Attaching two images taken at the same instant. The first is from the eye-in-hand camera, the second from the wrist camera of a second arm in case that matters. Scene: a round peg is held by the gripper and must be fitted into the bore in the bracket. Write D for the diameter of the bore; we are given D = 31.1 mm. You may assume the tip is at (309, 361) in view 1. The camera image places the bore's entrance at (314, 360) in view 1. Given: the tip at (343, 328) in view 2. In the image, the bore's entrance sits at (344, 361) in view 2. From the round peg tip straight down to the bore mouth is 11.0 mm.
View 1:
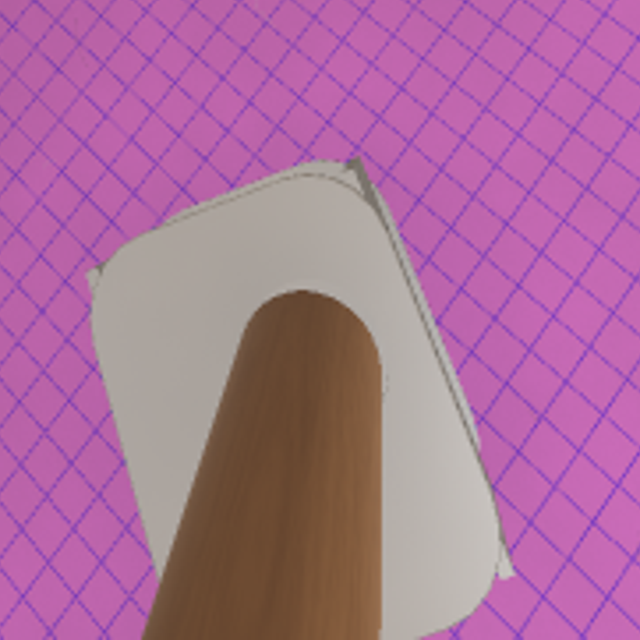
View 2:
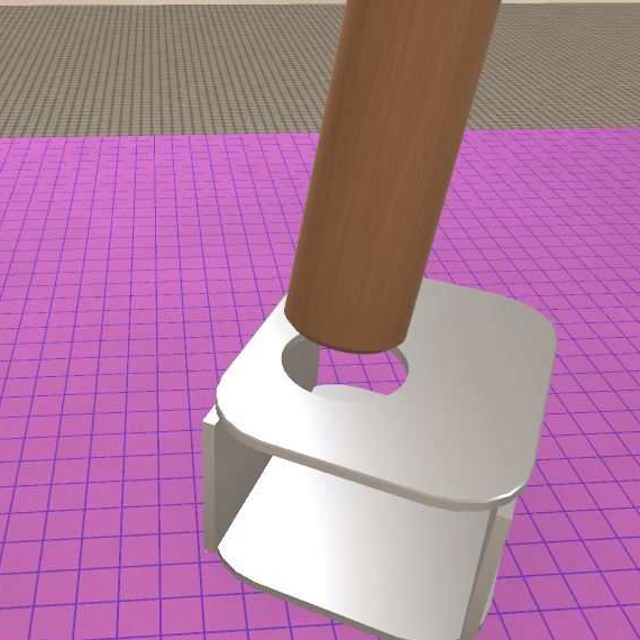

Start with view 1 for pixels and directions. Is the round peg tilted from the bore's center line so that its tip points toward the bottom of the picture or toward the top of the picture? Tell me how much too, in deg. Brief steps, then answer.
Tip at (309, 361)
50 mm back along its center line: (283, 524)
If it were straight, that would be at (282, 453)
The difference has a component of 73.8 px toward the bottom of the picture
At about 7.86 px/mm, that's 73.8 / 7.86 = 9.4 mm
Its rear end leans asin(9.4 / 50) = 11° that way, so its tip points toward the top of the picture
So: up, 11°
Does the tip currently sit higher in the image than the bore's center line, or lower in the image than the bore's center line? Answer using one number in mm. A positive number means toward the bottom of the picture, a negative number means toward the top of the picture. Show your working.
Tip at (309, 361), bore at (314, 360)
Gap along the axis ≈ 11.0 mm
Pushed straight in, it lands at (314, 347)
Its miss has a component of 12.3 px toward the top of the picture
Scale that way ≈ 5.31 px/mm
Offset = 12.3 / 5.31 = 2.3 mm
So: -2.3
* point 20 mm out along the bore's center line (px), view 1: (306, 388)
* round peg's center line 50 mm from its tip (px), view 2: (394, 115)
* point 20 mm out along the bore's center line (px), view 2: (352, 291)
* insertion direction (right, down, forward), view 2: [-0.01, 0.83, 0.55]
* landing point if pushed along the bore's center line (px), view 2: (338, 365)
